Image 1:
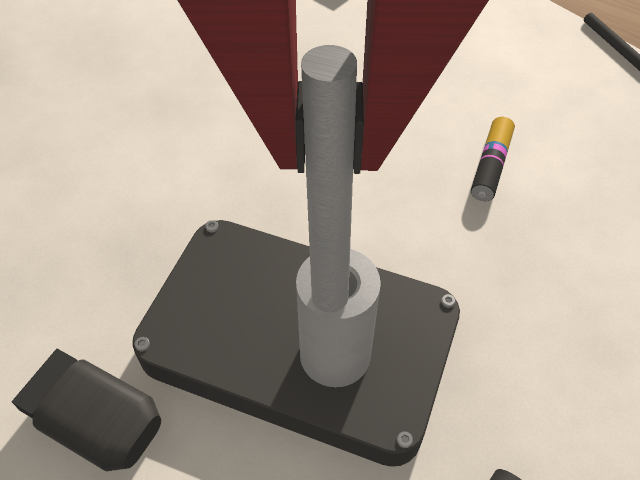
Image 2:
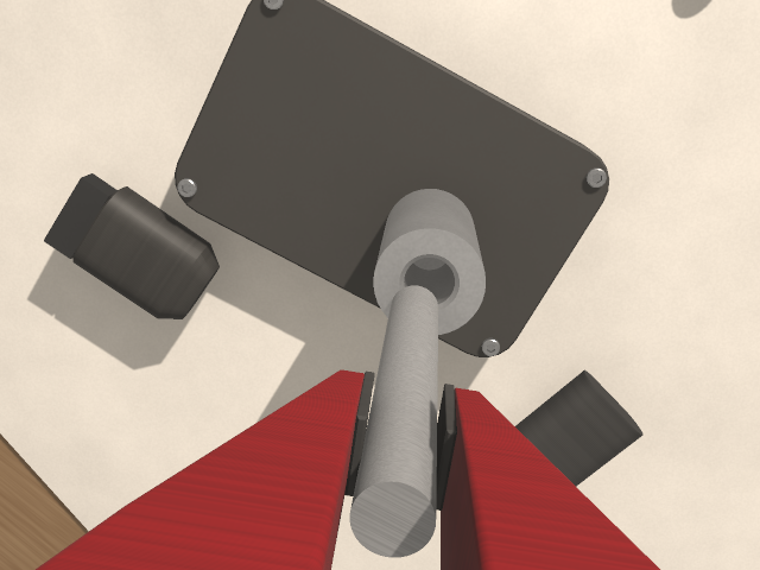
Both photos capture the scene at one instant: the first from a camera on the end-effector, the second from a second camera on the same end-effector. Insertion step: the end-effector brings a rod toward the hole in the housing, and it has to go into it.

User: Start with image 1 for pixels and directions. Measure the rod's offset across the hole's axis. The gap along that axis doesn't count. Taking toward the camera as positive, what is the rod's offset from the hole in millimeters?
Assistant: 5.9 mm

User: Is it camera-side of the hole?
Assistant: Yes.

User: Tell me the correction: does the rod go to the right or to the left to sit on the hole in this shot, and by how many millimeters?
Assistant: To the right, 2.2 millimeters
